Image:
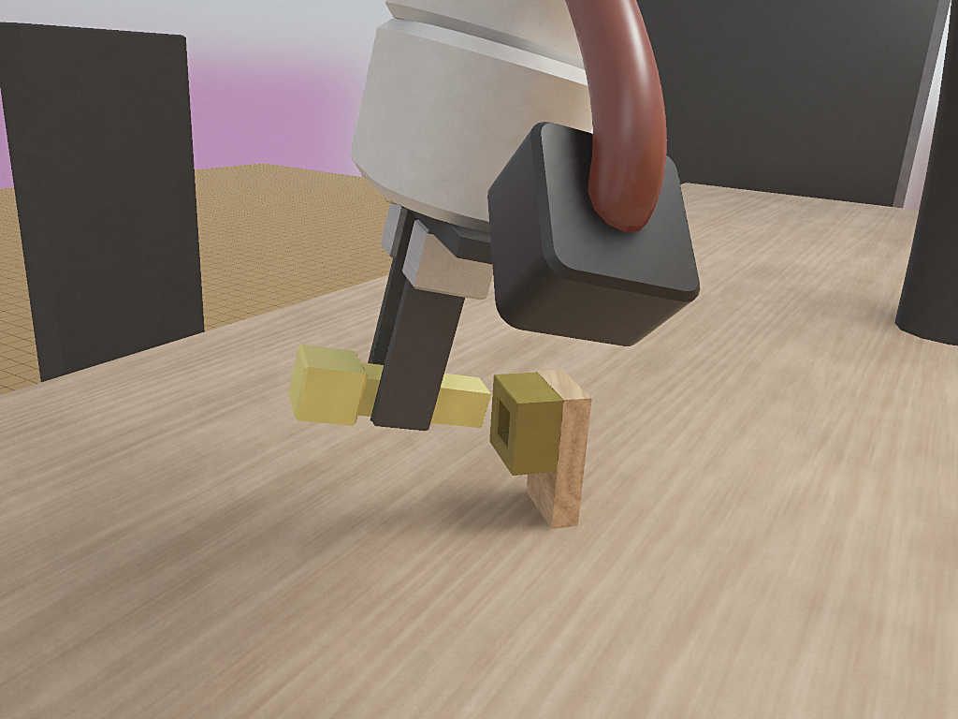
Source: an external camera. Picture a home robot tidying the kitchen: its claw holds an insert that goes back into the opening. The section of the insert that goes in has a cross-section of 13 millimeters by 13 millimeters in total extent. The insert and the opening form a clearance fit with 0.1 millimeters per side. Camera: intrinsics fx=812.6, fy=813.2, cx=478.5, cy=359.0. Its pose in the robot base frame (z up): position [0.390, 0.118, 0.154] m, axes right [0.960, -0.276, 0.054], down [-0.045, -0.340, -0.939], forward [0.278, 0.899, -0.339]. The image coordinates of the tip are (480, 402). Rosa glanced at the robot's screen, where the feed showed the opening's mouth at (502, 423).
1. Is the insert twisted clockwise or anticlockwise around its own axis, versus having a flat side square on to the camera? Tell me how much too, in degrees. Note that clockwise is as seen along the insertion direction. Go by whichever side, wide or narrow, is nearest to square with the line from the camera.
clockwise, 24 degrees

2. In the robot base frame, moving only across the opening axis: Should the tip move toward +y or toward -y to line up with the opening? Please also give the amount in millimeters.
+y, 0.4 mm

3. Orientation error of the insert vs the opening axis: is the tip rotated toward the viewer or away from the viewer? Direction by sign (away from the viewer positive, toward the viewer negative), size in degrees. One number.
8

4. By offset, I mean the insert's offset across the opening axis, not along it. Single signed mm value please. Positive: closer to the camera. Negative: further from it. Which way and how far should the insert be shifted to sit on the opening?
-4.1

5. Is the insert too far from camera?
No

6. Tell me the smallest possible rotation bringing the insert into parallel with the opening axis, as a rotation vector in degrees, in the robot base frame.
[0, -12, -3]

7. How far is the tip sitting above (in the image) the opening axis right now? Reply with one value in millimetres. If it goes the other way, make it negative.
7.9

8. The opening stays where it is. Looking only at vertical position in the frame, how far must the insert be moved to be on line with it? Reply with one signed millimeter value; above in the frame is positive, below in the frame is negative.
-7.9 mm

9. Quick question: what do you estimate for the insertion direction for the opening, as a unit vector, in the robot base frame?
[1.00, 0.00, 0.00]

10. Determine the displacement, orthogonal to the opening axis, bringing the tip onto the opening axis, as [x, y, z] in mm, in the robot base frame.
[0.0, 0.4, -8.9]

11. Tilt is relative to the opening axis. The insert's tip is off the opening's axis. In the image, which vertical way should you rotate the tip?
Up

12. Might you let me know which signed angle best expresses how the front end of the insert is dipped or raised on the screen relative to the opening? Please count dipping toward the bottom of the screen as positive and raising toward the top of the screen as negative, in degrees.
+9°
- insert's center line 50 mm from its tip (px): (339, 386)
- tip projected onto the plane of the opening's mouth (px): (504, 401)
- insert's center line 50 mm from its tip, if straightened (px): (334, 411)
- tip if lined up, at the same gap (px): (479, 425)
